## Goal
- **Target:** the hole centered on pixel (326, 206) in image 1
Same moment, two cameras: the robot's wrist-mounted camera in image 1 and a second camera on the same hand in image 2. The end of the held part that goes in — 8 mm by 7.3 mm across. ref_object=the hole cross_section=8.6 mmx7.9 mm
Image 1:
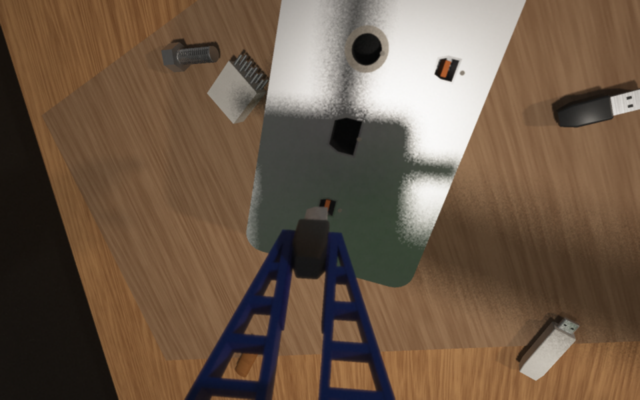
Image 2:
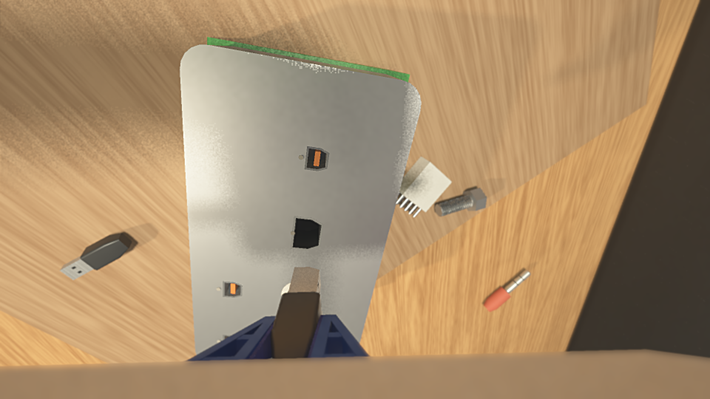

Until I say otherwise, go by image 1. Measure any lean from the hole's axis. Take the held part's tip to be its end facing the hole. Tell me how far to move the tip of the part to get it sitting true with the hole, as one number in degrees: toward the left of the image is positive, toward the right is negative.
-4.1°
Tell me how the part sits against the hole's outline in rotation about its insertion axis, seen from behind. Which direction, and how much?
Counterclockwise, 11.6 degrees
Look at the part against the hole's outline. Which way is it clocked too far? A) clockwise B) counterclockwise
B
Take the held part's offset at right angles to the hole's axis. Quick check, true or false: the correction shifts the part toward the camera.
False
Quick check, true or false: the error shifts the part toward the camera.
True
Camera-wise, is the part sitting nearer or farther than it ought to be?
nearer
